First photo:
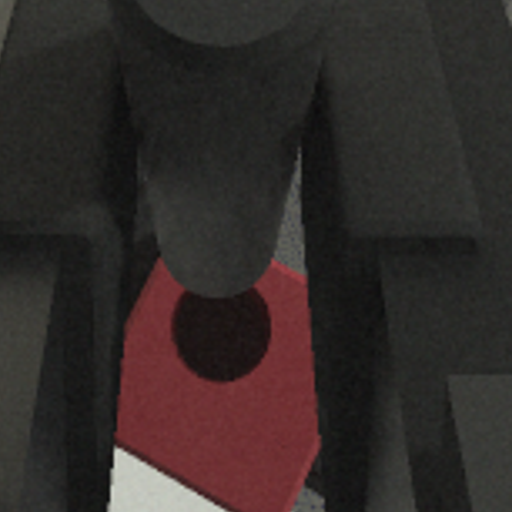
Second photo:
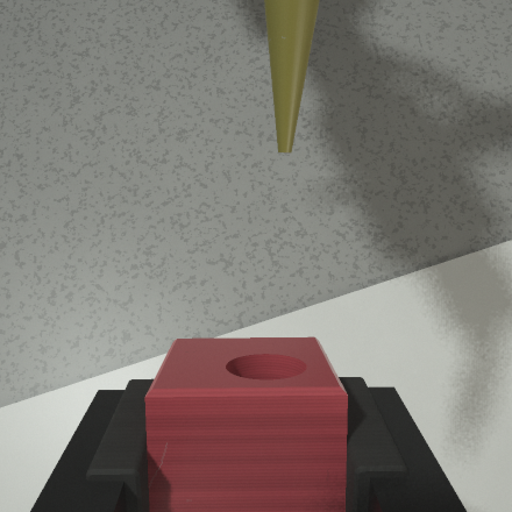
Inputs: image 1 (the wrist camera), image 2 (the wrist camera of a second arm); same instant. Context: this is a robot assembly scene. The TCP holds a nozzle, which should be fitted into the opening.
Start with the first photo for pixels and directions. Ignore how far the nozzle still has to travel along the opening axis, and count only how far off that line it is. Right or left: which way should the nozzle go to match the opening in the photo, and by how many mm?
Right, 0.7 mm
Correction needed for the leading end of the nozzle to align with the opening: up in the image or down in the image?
down
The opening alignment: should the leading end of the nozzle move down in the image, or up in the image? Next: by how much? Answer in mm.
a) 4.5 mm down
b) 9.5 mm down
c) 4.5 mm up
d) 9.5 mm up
a
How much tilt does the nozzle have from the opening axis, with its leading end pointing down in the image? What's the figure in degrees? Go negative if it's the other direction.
5
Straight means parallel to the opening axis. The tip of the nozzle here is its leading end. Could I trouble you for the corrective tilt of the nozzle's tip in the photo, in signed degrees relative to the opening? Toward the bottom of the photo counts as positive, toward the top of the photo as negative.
-5°
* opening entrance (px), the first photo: (220, 327)
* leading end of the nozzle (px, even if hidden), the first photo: (216, 277)
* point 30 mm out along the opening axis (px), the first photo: (222, 322)
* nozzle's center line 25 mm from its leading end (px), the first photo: (217, 241)
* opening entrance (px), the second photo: (266, 365)
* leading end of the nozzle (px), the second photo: (284, 152)
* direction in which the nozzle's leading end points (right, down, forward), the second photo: [-0.03, 0.97, 0.22]
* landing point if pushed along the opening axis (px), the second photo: (284, 373)
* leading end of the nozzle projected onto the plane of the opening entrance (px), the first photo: (215, 290)
